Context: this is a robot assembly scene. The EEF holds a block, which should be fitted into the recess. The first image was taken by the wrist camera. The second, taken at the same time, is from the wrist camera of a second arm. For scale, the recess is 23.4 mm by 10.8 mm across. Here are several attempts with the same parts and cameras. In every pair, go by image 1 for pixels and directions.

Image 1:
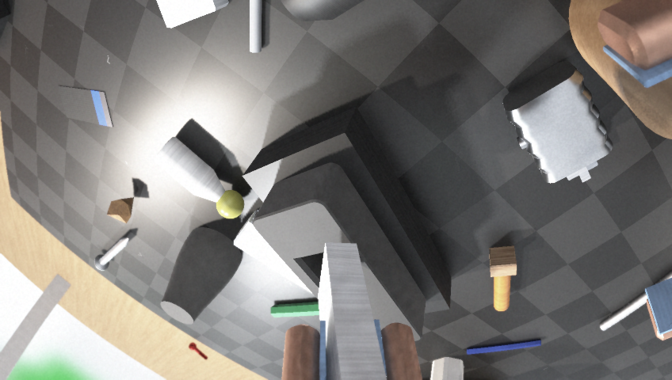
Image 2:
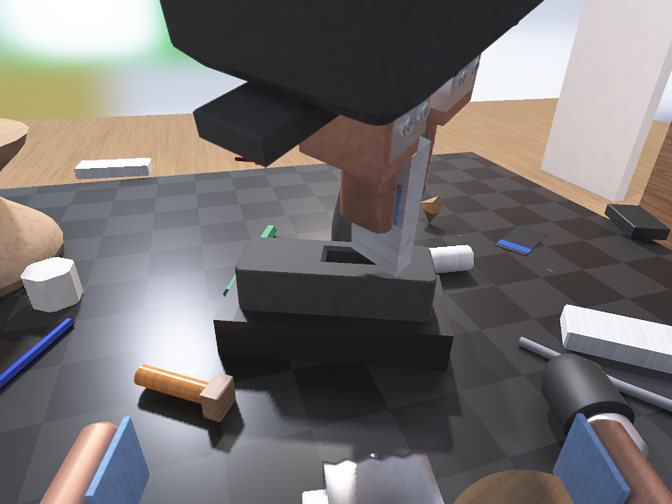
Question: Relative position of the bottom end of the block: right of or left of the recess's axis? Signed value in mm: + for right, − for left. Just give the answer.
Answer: 1
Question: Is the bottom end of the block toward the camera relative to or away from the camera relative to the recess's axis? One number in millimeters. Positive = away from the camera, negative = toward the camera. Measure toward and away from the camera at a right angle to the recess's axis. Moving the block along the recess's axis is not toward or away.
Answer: -15
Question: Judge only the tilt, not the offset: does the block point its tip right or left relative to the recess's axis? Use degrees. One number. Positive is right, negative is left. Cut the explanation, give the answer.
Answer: -16
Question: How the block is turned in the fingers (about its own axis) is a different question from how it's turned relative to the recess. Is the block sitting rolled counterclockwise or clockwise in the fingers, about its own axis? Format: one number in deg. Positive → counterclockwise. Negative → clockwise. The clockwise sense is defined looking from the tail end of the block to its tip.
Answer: -6
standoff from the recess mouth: 6 mm

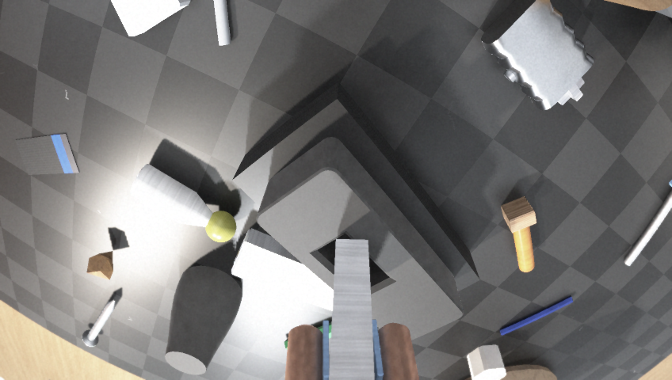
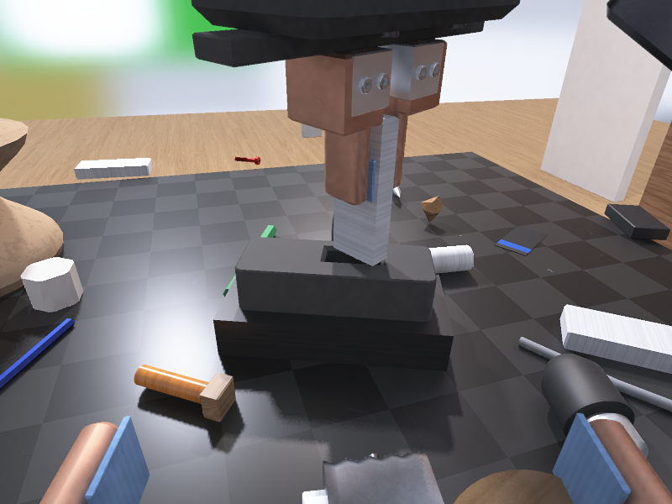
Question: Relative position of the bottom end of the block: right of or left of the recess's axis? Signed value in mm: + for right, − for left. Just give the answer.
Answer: -1
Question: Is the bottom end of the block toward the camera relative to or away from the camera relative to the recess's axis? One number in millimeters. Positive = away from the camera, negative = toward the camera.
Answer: -2
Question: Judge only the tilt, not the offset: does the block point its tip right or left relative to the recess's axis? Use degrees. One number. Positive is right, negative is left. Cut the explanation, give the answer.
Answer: 0
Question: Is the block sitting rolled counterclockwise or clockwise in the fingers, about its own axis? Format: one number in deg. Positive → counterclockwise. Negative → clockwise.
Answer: 0
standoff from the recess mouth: 0 mm

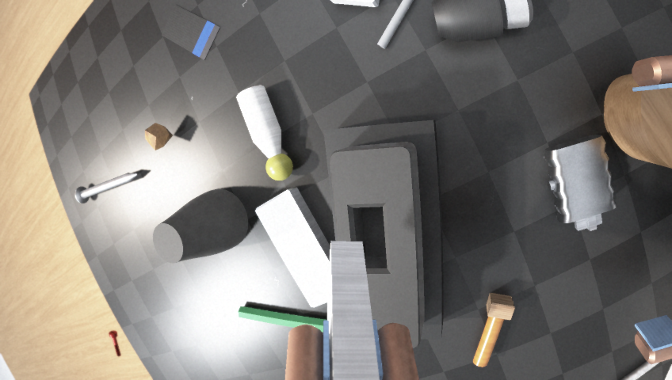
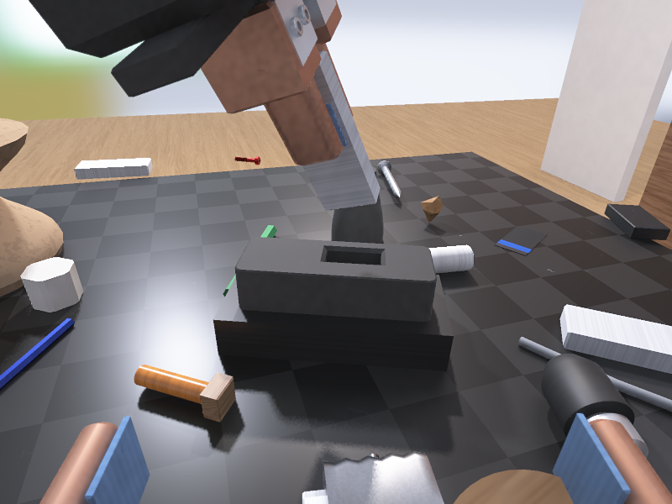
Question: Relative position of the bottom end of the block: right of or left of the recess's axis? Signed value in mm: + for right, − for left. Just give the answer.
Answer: -3
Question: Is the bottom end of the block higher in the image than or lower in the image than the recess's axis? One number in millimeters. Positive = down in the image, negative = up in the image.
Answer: 1
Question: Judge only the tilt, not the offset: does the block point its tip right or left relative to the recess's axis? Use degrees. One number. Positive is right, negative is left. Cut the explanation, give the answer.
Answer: -18
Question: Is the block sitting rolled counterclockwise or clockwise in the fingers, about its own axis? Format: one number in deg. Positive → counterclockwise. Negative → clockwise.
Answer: -2
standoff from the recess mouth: 23 mm
